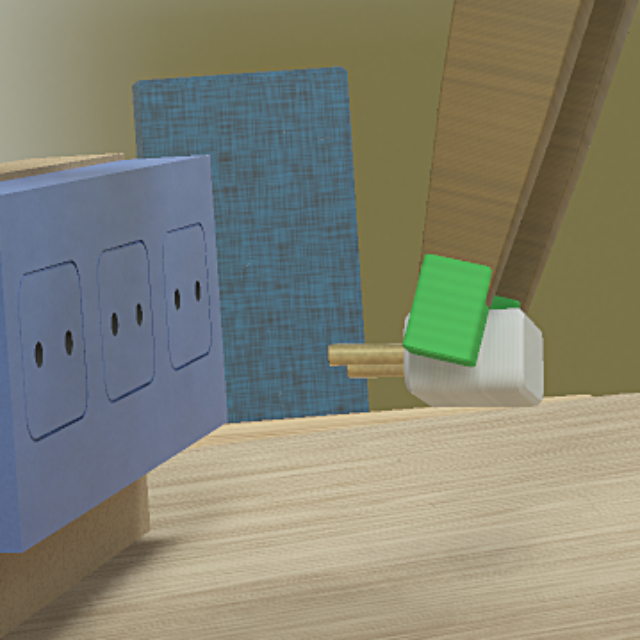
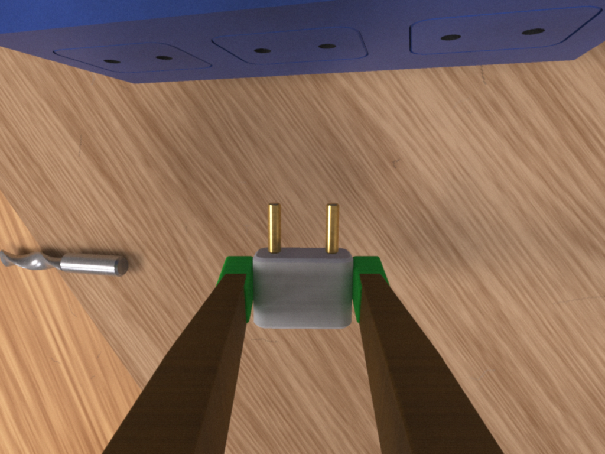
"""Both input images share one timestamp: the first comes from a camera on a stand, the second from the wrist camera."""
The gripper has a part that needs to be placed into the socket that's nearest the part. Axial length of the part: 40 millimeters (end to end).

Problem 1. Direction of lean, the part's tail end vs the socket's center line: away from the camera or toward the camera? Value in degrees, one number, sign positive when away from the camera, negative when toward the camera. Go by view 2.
1
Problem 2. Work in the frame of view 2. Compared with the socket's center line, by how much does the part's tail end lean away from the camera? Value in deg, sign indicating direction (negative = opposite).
1
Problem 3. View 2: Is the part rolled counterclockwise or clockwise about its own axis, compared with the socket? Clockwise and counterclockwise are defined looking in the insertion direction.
Clockwise
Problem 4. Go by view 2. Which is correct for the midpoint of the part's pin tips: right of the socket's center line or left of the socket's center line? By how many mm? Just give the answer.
Right, 3 mm
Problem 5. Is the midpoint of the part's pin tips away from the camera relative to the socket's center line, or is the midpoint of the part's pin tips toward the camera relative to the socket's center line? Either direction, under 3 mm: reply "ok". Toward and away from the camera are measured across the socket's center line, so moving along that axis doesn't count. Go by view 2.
Away
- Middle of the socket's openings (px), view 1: (127, 319)
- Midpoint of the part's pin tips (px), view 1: (338, 361)
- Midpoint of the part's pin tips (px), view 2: (303, 203)
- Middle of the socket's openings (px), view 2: (294, 48)
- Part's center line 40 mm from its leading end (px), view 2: (302, 319)
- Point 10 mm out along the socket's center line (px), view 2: (294, 85)
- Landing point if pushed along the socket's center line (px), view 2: (303, 57)
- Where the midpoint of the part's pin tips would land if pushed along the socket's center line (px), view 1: (130, 368)
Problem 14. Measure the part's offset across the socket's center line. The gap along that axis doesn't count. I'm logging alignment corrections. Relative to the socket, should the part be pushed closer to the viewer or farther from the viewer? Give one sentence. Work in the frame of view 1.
It should be pushed closer to the viewer.
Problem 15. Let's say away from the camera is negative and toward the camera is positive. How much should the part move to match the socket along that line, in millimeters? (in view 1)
+1 mm
